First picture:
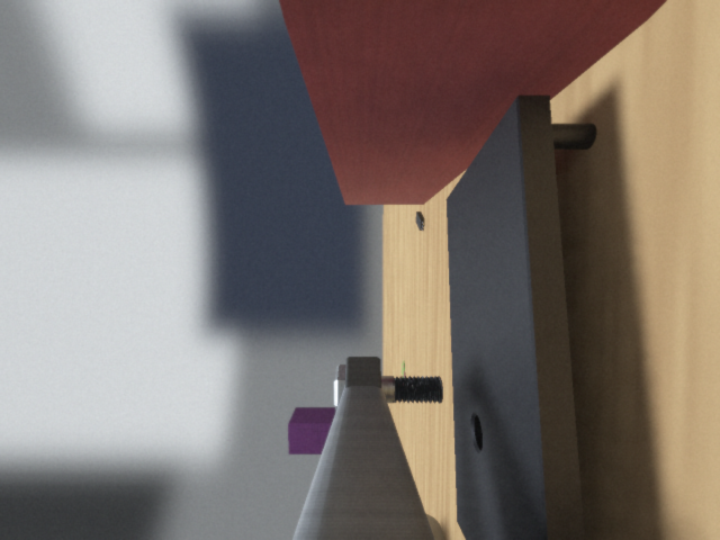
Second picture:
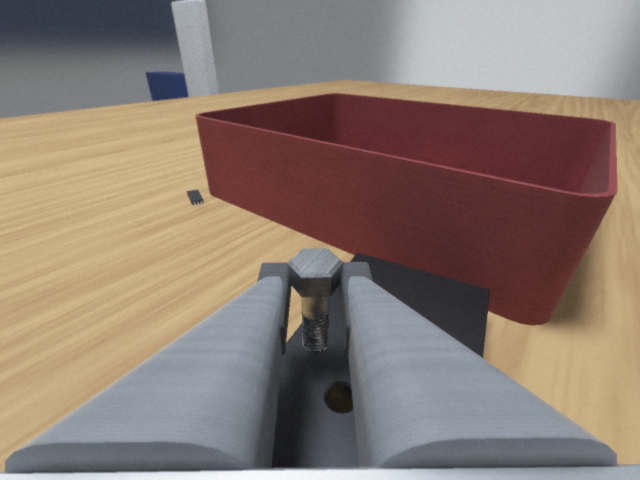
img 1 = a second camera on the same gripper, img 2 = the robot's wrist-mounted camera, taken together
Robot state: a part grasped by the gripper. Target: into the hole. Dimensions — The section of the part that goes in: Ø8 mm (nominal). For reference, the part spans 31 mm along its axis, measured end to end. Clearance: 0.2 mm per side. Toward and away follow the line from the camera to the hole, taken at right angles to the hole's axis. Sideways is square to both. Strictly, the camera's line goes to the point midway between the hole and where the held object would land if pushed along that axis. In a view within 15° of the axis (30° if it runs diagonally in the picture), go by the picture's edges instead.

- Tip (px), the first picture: (440, 389)
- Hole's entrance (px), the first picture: (476, 432)
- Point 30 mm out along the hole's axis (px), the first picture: (360, 431)
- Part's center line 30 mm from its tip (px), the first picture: (339, 389)
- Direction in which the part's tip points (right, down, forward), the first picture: [1.00, 0.00, -0.01]
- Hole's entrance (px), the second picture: (341, 396)
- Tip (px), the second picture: (315, 343)
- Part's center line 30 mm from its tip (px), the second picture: (315, 262)
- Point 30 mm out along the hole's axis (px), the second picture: (346, 318)
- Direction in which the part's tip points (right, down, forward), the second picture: [-0.01, 0.86, 0.52]
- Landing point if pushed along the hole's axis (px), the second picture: (315, 357)
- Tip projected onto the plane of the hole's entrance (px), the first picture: (461, 389)
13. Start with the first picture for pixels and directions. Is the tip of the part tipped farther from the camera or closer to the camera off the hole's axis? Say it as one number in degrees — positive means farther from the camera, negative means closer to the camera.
0.0
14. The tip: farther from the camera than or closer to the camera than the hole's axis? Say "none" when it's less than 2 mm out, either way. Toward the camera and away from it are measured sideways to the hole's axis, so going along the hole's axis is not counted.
Farther
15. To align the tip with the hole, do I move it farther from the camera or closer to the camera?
Closer
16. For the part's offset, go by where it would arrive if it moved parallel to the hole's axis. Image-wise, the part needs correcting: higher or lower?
Lower
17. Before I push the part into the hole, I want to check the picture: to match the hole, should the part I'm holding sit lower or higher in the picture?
lower
